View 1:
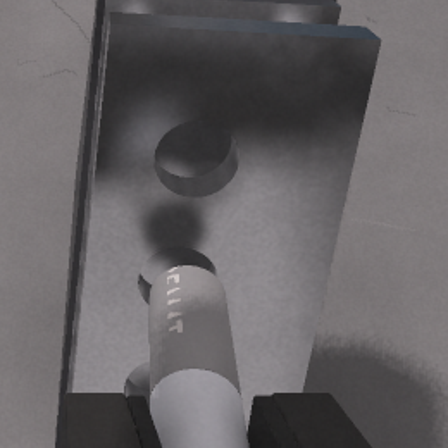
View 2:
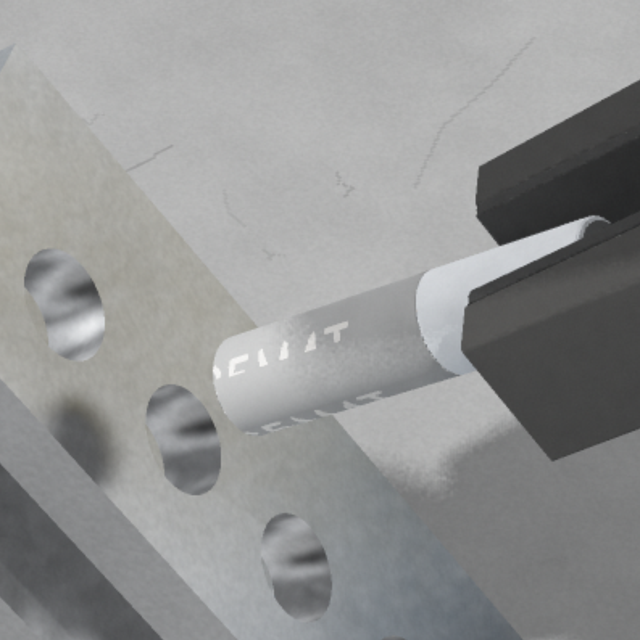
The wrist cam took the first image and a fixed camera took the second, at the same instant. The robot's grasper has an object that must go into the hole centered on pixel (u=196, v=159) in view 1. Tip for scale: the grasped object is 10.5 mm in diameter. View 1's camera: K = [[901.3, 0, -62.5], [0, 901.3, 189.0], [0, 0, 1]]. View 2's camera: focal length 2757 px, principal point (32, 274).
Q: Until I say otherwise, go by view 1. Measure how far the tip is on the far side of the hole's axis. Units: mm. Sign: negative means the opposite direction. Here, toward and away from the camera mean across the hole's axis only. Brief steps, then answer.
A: View 1: tip at (187, 296), hole at (196, 159)
View 2: tip at (244, 386), hole at (64, 304)
Let g be the gap along the axis, d the offset away from view 1's camera, and s the offset to the right in view 1
s ≈ -5.6 mm
In view 1 it looks 18.5 mm out along the axis: 0.38 g + 0.93 d + 0.05 s = 18.5
In view 2 it looks 13.6 mm out along the axis: 0.79 g + 0.46 d + 0.41 s = 13.6
Solving: g = 11.0 mm, d = 15.7 mm
Final answer: 15.7

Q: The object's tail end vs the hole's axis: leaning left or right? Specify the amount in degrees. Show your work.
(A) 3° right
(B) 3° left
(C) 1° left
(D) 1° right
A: Tip at (187, 296)
30 mm back along its center line: (197, 429)
If it were straight, that would be at (212, 430)
The difference has a component of 14.7 px left
At about 9.15 px/mm, that's 14.7 / 9.15 = 1.6 mm
Its tail end leans asin(1.6 / 30) = 3° that way, so its tip points right
Final answer: B
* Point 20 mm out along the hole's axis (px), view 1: (212, 217)
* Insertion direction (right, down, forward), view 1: [0.16, -0.39, 0.91]
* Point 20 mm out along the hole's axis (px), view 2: (215, 242)
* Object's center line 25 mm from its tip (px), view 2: (443, 323)
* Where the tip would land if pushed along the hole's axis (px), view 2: (162, 416)
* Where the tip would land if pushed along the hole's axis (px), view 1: (180, 261)
